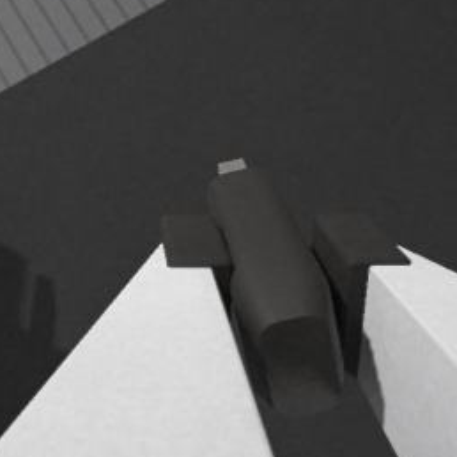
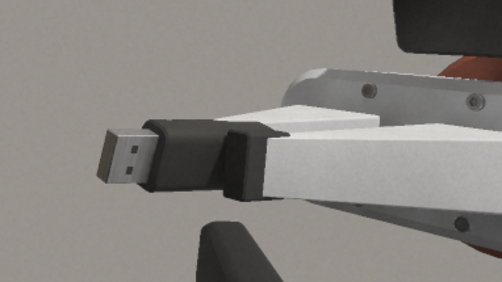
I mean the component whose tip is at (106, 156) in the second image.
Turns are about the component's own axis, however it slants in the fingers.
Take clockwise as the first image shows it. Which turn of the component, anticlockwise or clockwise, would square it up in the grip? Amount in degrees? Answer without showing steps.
14° clockwise

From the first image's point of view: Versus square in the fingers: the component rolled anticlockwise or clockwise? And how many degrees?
14° anticlockwise

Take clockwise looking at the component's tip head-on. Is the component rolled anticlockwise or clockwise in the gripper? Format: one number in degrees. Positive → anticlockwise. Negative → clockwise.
-14

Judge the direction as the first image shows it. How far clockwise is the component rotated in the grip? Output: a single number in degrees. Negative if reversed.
-14
